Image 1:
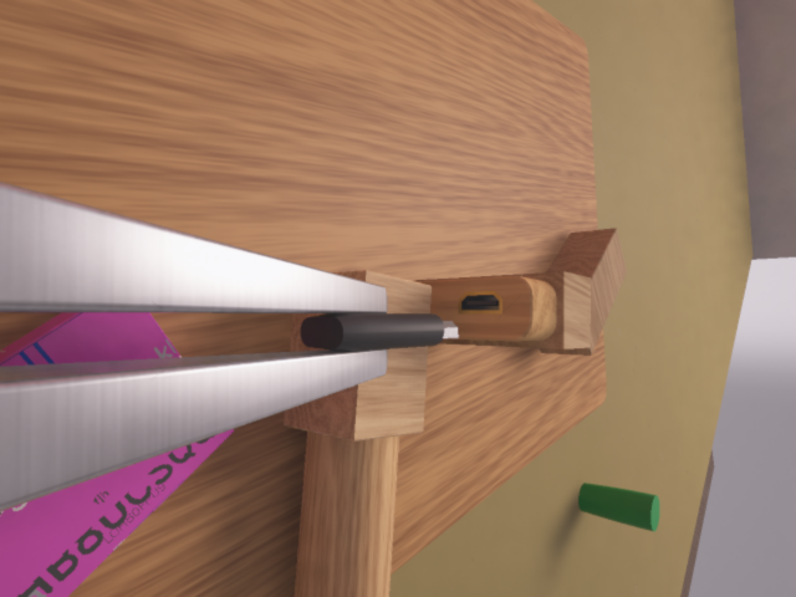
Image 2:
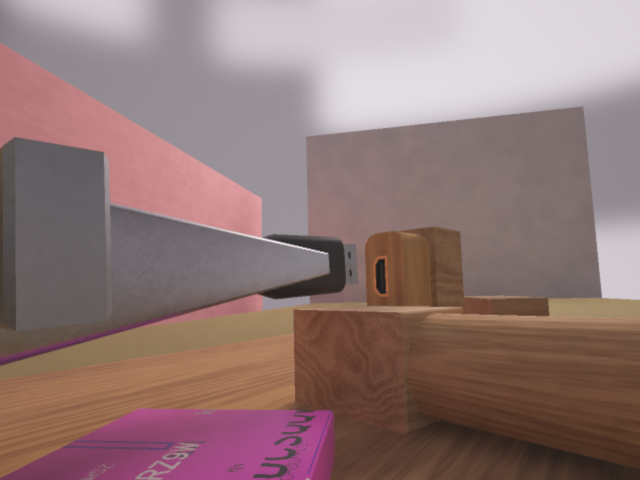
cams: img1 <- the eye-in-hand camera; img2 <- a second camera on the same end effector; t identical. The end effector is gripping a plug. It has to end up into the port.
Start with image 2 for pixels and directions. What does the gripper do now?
Tilt the plug's tail end 3° up in the image, pivoting on its tip. Shift the plug 0.0044 m down in the image and 0.0086 m away from the camera. Then slide it straight in.
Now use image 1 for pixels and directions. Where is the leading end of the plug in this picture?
x=438, y=328
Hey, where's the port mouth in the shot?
x=480, y=302
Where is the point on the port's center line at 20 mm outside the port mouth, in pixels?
x=445, y=299
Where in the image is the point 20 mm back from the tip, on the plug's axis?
x=390, y=330
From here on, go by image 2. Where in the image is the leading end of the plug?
x=352, y=264
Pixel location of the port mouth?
x=380, y=276
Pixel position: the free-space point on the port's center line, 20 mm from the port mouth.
x=349, y=275
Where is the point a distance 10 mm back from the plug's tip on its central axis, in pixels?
x=334, y=264
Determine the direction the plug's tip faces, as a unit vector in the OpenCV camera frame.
[0.68, 0.01, 0.73]
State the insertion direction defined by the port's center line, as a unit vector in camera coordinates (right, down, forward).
[0.70, 0.06, 0.71]
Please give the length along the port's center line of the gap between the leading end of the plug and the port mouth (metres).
0.0287 m
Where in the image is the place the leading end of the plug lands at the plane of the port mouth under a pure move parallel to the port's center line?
x=398, y=266
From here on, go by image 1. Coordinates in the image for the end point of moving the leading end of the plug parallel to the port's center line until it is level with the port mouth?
x=489, y=329
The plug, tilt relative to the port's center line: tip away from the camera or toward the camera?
Toward
